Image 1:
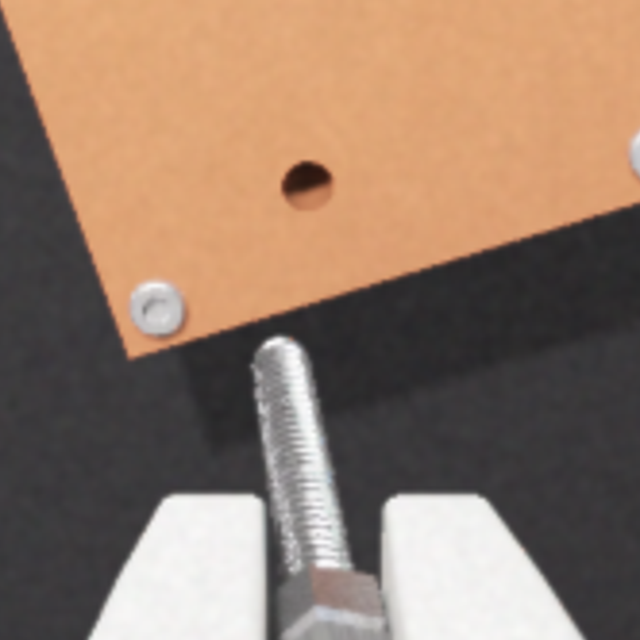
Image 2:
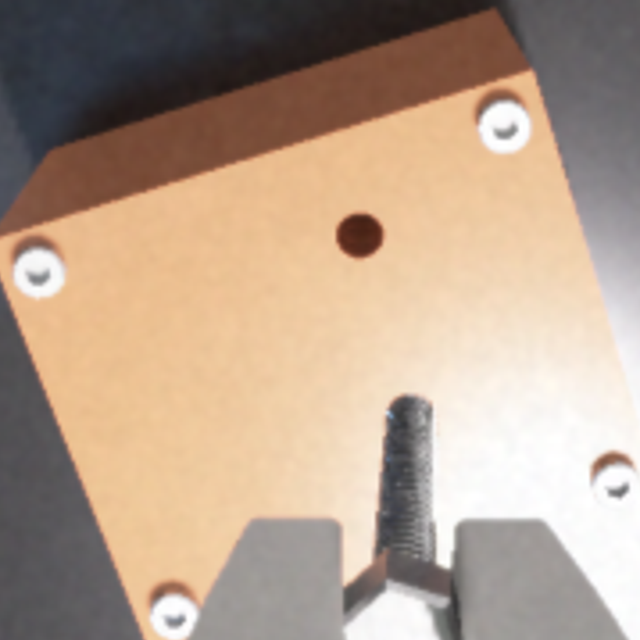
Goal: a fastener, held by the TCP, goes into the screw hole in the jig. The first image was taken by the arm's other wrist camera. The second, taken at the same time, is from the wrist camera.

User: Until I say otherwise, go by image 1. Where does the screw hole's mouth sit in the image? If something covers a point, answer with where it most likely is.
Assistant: [308, 186]
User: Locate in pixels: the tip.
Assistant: [280, 362]
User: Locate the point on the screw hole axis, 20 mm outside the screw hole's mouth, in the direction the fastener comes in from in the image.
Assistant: [314, 244]
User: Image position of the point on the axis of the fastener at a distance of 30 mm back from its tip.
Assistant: [319, 585]
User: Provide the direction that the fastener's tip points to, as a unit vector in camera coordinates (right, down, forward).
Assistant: [-0.07, -0.25, 0.96]
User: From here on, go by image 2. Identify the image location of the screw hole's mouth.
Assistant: [359, 235]
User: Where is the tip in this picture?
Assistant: [411, 416]
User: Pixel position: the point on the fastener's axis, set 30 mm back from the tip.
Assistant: [404, 582]
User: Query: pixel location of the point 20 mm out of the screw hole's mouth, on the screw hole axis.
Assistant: [363, 297]
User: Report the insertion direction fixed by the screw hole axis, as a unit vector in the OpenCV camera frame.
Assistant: [0.00, -0.21, 0.98]
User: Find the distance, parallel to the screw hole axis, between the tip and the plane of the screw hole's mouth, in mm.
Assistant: 49.0 mm
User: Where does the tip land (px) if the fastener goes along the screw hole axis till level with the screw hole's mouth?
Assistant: [390, 233]
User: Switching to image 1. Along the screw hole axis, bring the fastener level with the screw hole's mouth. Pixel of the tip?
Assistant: [275, 188]
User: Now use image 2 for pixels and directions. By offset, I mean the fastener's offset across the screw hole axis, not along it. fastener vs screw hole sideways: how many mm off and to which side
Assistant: 3.9 mm, right
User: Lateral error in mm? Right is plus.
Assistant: 3.9 mm
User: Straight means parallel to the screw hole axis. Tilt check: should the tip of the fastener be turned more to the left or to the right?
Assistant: left
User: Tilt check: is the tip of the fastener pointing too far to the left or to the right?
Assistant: right
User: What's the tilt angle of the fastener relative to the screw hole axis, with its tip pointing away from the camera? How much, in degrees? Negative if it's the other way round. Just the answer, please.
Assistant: 5
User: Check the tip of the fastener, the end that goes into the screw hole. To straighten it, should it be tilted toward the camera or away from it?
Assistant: Toward the camera
